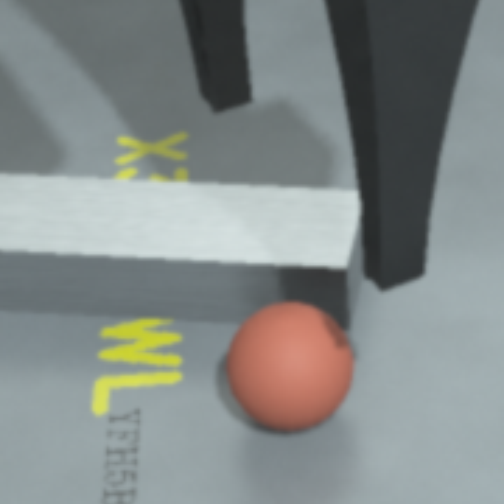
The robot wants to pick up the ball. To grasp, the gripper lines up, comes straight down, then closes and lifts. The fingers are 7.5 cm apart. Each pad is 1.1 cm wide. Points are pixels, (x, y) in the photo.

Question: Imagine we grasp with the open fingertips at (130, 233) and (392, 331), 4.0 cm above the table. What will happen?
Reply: The fingers miss it, and close on air.
